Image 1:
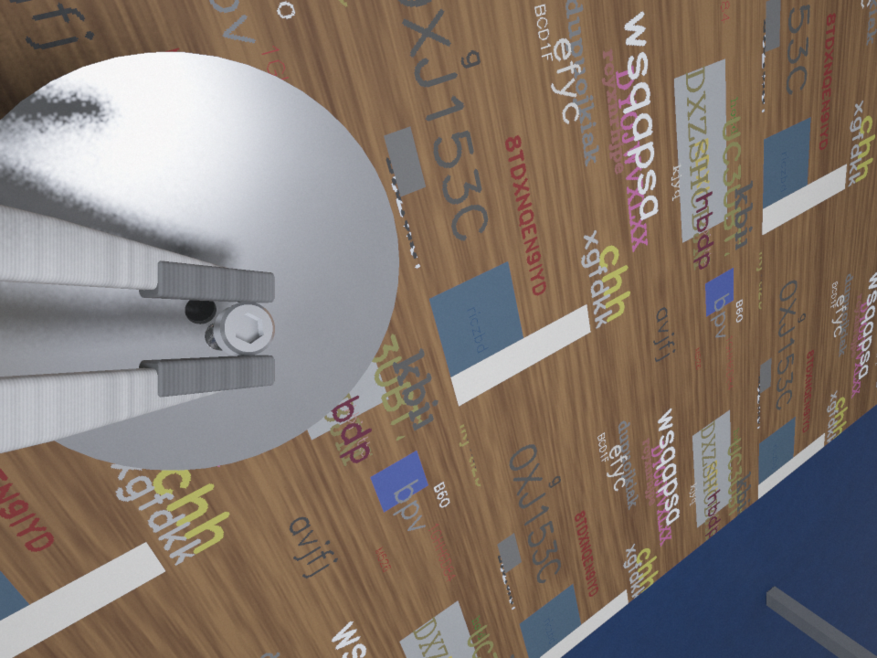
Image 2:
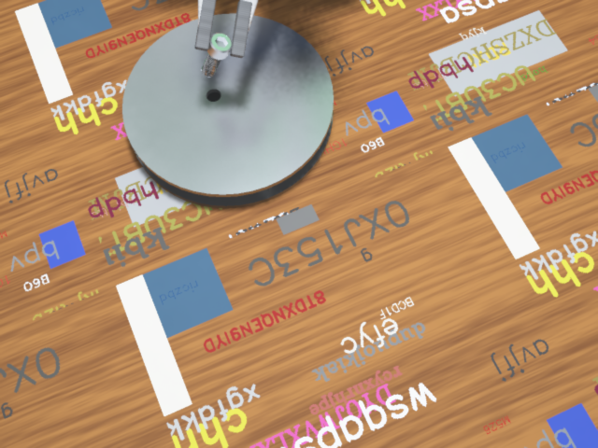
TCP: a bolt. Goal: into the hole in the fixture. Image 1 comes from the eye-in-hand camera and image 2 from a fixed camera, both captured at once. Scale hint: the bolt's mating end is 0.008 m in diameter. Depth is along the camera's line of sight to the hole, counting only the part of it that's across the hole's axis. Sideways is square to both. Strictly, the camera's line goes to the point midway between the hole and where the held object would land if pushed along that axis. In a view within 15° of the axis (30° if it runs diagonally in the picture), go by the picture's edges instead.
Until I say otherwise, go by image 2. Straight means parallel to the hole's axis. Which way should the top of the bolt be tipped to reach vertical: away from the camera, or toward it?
away
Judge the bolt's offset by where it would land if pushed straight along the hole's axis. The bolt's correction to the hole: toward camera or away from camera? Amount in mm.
Away from camera, 0.8 mm.
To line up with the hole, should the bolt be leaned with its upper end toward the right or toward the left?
Its upper end should be leaned toward the left.
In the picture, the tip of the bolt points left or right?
left
